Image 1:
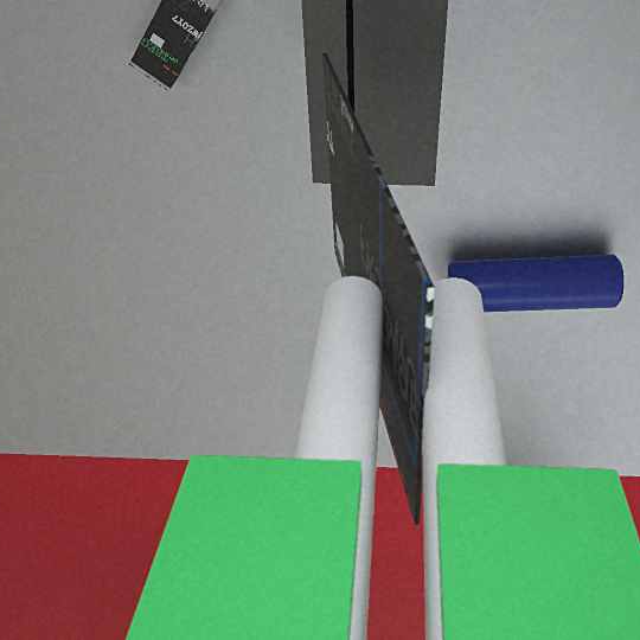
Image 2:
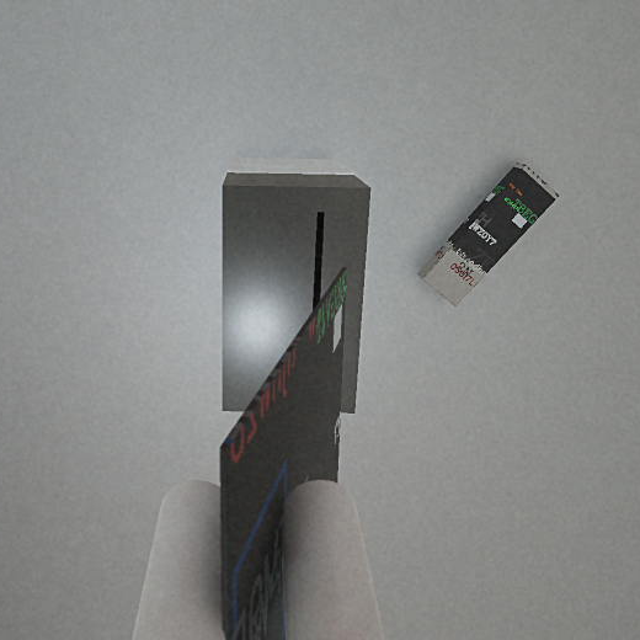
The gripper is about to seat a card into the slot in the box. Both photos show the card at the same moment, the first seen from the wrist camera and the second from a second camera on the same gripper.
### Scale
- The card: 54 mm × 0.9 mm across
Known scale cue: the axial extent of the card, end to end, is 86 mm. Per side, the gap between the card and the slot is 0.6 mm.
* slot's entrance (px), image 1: (350, 85)
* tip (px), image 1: (330, 163)
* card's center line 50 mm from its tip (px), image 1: (373, 284)
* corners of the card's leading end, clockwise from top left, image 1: (322, 59), (326, 58), (337, 247), (334, 248)
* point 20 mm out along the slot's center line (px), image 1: (345, 110)
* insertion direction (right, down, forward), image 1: [0.06, -0.64, 0.76]
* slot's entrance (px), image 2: (316, 302)
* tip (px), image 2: (340, 384)
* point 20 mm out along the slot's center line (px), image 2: (322, 322)
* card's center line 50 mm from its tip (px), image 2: (294, 499)
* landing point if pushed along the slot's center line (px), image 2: (318, 309)
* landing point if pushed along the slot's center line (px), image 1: (348, 79)

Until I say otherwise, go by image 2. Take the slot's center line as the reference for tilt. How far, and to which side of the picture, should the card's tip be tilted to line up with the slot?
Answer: 14° to the left

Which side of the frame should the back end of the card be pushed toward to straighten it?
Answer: Right

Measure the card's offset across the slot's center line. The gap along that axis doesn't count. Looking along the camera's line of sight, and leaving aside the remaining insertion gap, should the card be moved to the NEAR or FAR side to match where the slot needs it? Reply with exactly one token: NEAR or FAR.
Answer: NEAR

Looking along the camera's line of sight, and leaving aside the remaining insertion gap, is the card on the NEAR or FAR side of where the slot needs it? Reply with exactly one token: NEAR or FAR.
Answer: FAR

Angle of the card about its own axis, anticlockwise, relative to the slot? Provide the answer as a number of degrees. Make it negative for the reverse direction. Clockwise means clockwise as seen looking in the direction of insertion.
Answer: 1

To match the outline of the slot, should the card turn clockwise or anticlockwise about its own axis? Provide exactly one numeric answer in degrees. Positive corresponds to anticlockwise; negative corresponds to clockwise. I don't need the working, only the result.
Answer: -1

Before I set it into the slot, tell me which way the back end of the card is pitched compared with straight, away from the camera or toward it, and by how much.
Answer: Toward the camera by 6°

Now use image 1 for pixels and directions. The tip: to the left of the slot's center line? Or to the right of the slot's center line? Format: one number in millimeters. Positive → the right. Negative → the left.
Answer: -1.1
